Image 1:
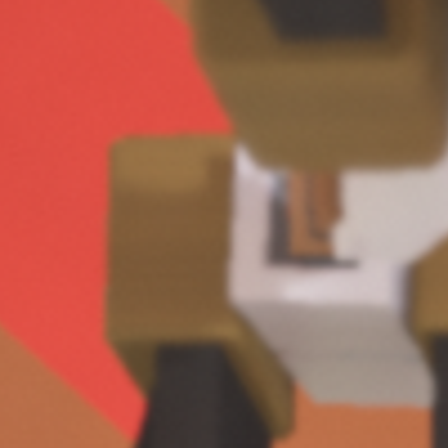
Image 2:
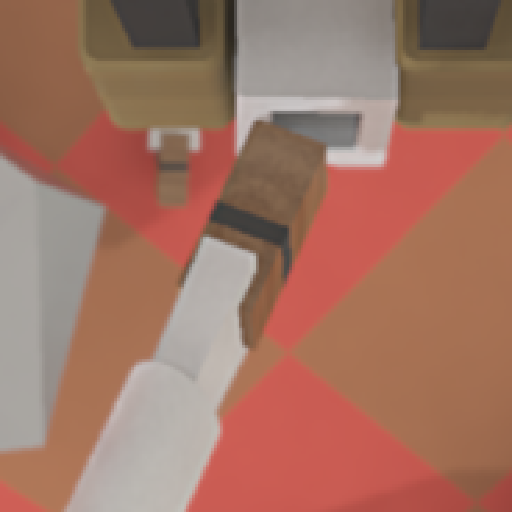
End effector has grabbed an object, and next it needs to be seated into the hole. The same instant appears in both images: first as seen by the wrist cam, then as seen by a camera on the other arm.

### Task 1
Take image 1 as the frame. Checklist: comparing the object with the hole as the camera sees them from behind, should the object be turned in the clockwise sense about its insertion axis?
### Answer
Yes
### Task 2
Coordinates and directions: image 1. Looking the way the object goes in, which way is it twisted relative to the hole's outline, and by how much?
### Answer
Counterclockwise, 5.7°
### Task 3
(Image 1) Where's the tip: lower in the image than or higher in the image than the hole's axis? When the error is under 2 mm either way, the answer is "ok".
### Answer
ok
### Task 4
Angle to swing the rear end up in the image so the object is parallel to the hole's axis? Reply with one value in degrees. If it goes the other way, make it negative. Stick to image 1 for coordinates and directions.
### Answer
+9.0
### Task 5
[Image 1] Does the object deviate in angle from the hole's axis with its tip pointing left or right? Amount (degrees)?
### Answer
23.1 degrees left
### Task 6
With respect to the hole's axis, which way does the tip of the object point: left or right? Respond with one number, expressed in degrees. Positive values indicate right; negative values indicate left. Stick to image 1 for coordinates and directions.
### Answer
-23.1
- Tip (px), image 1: [330, 213]
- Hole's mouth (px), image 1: [313, 220]
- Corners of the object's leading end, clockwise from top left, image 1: [286, 168], [369, 172], [372, 258], [291, 255]
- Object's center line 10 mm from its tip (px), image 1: [359, 184]
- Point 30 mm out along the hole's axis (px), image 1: [180, 19]
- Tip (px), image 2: [293, 153]
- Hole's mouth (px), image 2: [314, 132]
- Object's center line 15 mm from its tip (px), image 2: [206, 340]
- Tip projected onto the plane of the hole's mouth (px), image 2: [292, 131]
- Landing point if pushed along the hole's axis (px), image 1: [335, 222]
